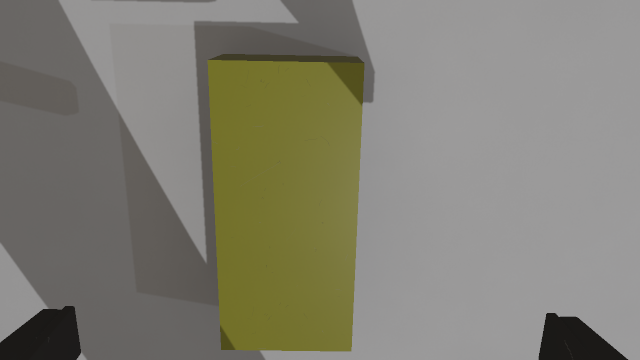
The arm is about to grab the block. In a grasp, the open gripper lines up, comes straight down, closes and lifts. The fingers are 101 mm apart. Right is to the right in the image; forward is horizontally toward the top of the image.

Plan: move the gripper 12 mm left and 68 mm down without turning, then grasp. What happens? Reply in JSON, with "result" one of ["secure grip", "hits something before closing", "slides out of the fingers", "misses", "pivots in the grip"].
{"result": "misses"}
